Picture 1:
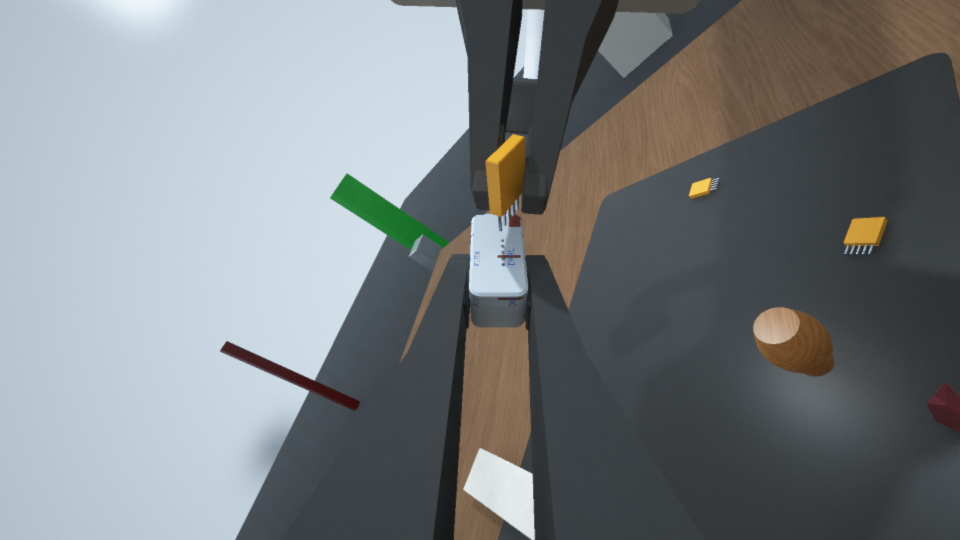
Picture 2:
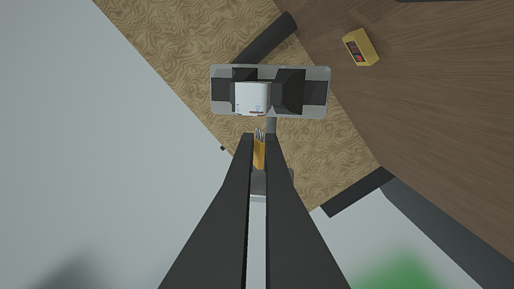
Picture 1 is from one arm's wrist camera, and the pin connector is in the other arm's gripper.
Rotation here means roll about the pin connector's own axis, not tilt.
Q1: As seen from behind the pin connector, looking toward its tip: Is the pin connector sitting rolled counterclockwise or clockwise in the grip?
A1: clockwise
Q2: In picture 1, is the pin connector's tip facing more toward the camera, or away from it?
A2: away
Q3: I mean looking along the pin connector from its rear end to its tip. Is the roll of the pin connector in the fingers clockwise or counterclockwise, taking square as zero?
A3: clockwise
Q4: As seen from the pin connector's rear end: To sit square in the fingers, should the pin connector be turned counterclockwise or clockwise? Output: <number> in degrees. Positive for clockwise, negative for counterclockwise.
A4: -22
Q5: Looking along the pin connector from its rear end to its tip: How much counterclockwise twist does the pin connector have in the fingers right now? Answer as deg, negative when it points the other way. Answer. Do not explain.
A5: -22
